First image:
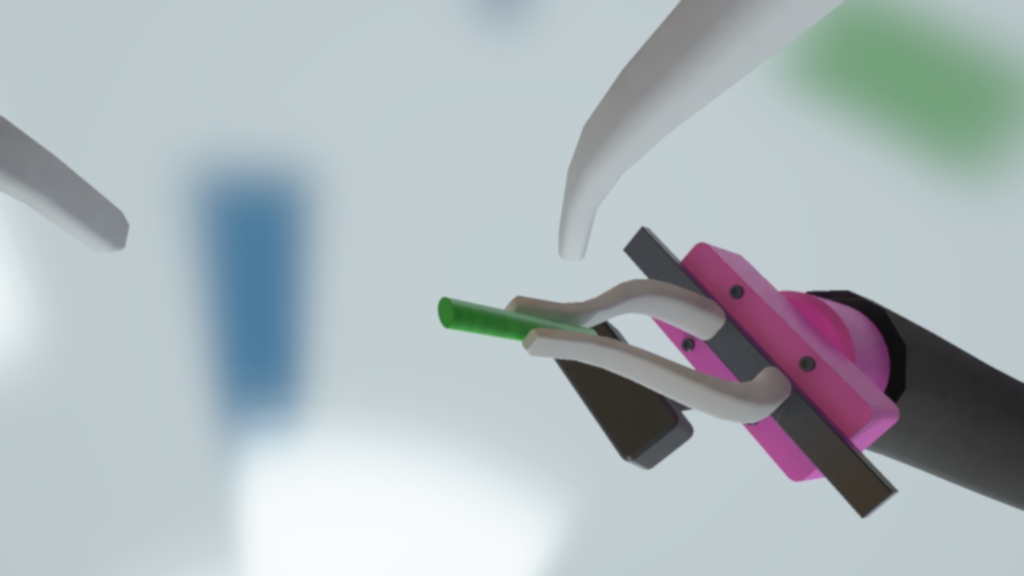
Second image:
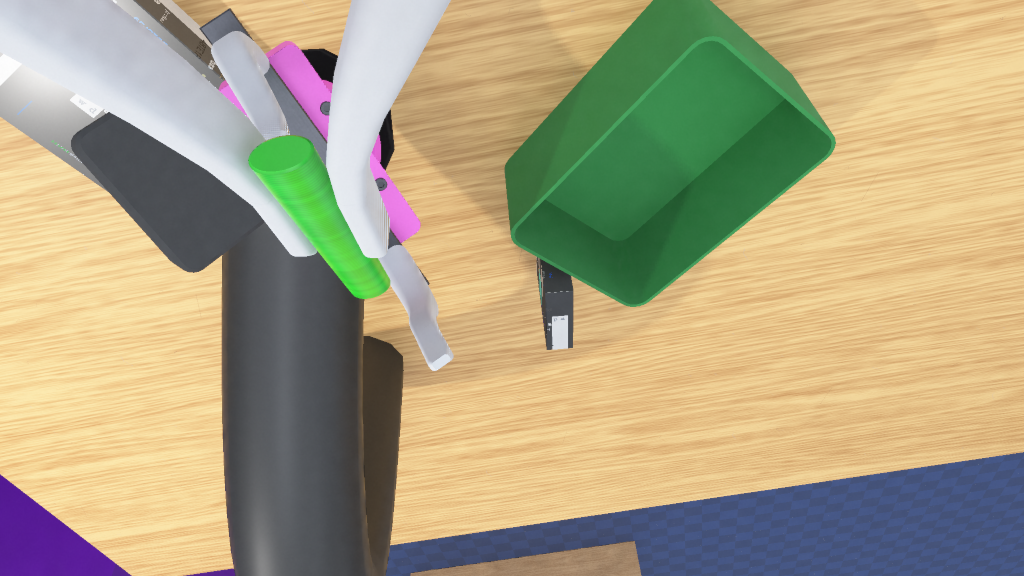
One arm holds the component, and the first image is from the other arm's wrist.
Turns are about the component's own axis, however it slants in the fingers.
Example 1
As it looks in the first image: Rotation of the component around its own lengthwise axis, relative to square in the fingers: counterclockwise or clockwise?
clockwise
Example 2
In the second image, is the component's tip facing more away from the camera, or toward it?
away
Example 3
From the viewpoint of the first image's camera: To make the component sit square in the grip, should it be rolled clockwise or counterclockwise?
counterclockwise
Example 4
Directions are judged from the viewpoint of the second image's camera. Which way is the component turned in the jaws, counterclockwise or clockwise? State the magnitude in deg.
16.8 degrees counterclockwise
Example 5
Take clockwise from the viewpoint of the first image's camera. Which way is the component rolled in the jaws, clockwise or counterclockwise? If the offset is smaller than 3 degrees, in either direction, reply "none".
clockwise
